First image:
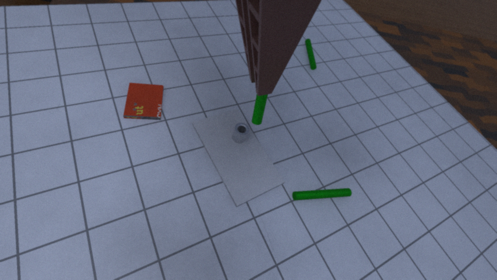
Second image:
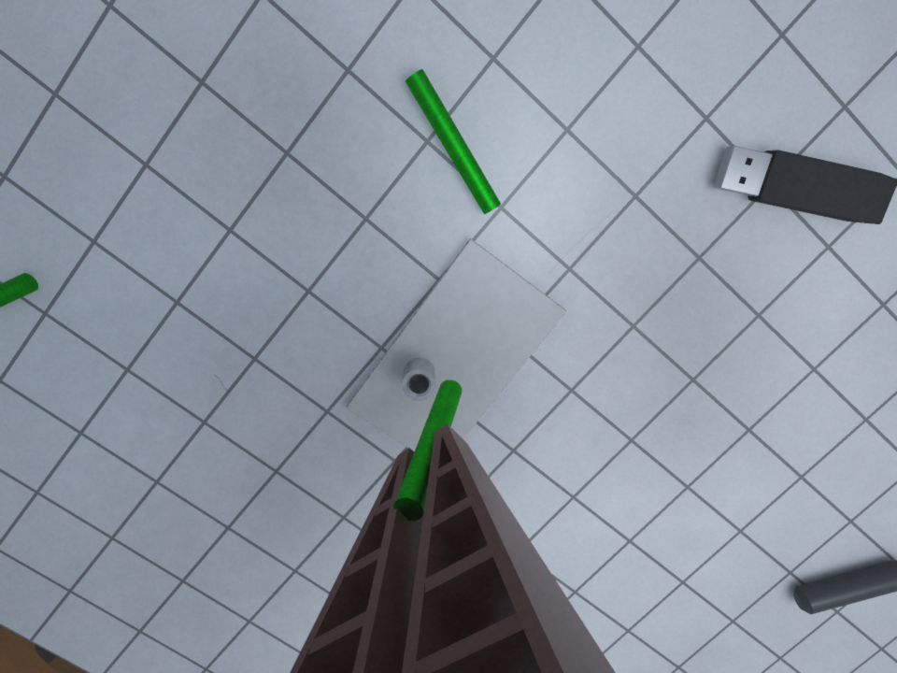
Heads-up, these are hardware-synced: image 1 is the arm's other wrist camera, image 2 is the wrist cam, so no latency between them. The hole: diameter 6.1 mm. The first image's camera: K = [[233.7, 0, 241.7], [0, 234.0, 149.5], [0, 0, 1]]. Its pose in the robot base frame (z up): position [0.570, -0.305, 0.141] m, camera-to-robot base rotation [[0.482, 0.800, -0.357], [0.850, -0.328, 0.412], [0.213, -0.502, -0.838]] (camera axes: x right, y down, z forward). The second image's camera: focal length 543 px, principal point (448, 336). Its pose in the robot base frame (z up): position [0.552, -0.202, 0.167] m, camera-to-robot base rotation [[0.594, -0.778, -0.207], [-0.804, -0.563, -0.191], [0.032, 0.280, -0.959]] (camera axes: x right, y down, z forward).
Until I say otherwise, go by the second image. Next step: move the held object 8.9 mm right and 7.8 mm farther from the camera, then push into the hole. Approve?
No. That move goes the wrong way. Swing the held object's tail end 13° right and 11° closer to the camera, pivoting on its leading end. Move the held object 8.9 mm left and 7.8 mm farther from the camera. Then guide it straight in.
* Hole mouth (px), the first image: (242, 128)
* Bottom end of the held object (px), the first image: (256, 121)
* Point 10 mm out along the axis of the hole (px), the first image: (245, 119)
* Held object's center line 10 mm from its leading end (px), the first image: (259, 107)
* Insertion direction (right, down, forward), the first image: [-0.21, 0.50, 0.84]
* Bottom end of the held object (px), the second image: (450, 389)
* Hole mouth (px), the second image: (418, 385)
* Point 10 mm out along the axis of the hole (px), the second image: (418, 398)
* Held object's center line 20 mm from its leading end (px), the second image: (434, 437)
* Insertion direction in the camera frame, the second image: [-0.03, -0.28, 0.96]
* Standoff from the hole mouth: 23.3 mm
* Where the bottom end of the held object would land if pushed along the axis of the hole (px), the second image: (448, 360)
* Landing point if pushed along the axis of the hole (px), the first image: (247, 143)
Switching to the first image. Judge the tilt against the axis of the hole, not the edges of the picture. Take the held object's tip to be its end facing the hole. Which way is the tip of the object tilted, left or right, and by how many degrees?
Right, 9 degrees
